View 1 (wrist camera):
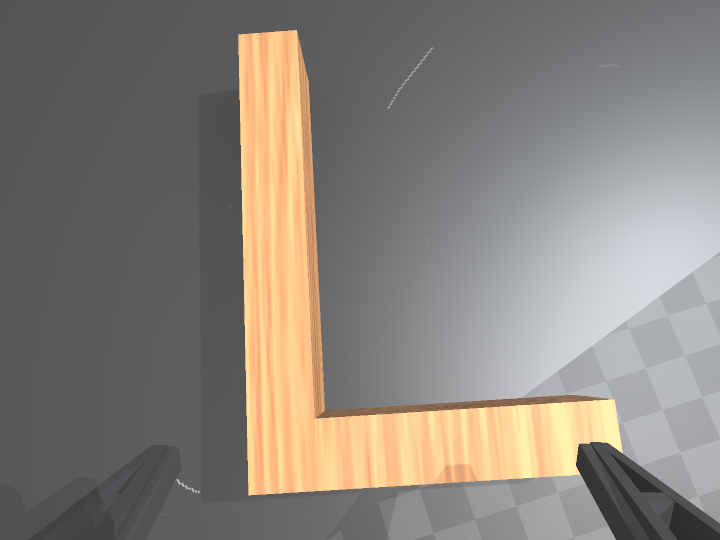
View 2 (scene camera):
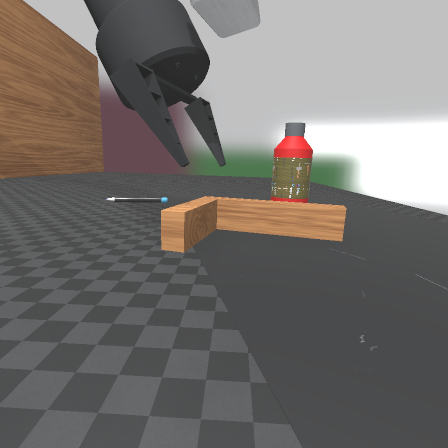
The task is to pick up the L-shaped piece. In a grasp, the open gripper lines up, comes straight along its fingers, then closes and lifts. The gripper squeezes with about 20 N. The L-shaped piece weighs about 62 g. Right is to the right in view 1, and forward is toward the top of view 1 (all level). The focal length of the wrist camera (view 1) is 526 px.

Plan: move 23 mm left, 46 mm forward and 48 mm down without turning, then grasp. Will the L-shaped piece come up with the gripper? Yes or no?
Yes

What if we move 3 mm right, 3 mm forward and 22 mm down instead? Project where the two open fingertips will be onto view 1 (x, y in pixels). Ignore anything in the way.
(227, 427) and (553, 425)

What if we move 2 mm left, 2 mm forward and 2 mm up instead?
(168, 447) and (568, 444)
